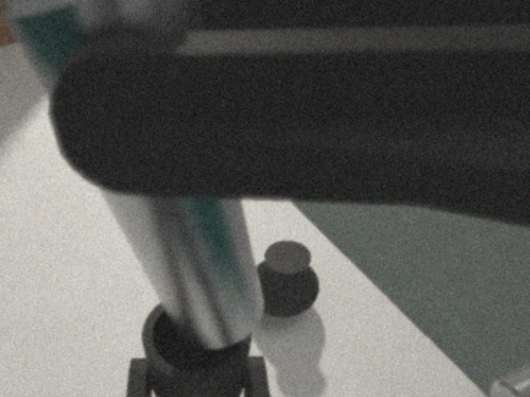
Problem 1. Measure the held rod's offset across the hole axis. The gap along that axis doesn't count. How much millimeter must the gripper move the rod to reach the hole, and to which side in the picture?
5.1 mm to the left

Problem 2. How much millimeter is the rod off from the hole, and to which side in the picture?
5.1 mm to the right

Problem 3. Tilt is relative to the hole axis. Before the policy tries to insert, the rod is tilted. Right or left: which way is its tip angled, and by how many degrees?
Right, 15 degrees

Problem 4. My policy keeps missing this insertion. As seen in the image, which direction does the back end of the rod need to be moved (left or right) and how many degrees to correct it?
Right, 15 degrees

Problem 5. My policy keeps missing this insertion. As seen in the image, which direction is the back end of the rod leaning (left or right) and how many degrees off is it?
Left, 15 degrees

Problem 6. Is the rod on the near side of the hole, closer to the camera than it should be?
No
